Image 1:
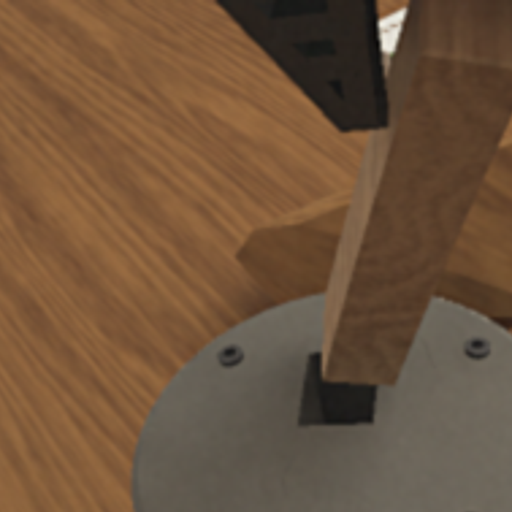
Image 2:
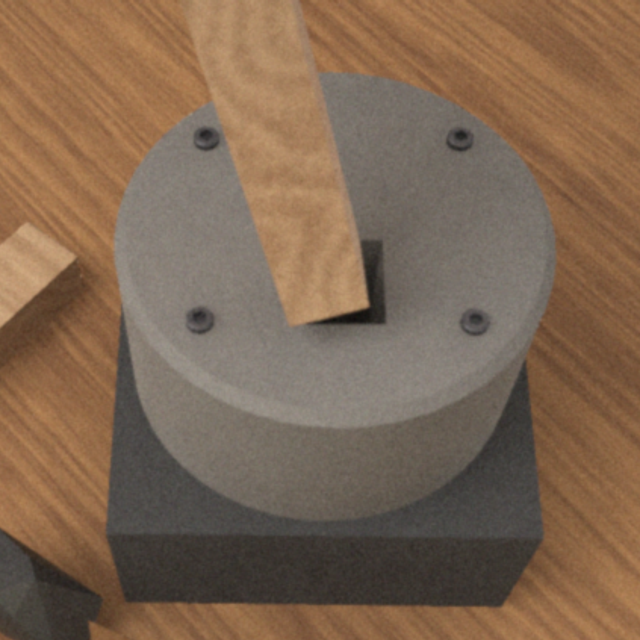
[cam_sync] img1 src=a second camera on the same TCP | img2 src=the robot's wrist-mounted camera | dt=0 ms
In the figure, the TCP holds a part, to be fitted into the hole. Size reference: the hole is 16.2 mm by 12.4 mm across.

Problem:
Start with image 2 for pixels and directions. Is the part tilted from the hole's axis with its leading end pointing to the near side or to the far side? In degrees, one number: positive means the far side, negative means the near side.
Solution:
-11.3

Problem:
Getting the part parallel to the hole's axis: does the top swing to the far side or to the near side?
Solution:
Near side

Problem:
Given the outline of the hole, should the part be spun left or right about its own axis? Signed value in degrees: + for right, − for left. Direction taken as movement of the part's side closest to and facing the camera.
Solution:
-4.3

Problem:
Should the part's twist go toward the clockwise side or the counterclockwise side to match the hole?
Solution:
clockwise

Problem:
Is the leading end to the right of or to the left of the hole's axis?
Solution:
Left

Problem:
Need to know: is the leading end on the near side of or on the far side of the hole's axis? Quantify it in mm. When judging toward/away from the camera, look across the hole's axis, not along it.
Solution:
5.3 mm to the near side

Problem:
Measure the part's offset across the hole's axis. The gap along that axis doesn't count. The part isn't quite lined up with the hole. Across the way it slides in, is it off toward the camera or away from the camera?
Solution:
toward

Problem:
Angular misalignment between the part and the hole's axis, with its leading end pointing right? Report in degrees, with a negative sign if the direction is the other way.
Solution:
18.1

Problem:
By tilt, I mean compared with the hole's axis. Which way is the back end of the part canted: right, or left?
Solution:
It's canted left.
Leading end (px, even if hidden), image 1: [358, 343]
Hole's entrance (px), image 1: [339, 387]
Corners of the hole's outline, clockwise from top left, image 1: [308, 353], [381, 350], [373, 424], [297, 426]
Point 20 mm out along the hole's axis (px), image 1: [322, 302]
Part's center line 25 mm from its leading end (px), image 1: [386, 261]
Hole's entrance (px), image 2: [344, 281]
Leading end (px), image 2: [325, 285]
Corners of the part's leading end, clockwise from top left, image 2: [289, 264], [356, 246], [365, 308], [294, 326]
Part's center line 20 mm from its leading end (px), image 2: [292, 170]
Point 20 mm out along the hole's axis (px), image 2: [356, 189]
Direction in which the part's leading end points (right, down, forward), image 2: [0.30, 0.56, 0.77]
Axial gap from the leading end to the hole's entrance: 5.4 mm
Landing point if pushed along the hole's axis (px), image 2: [323, 307]
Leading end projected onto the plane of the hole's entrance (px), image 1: [362, 364]

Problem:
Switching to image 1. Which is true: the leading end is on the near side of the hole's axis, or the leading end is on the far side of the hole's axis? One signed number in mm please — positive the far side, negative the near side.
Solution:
4.1

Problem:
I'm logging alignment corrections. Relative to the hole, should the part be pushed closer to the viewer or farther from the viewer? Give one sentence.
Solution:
It should be pushed closer to the viewer.
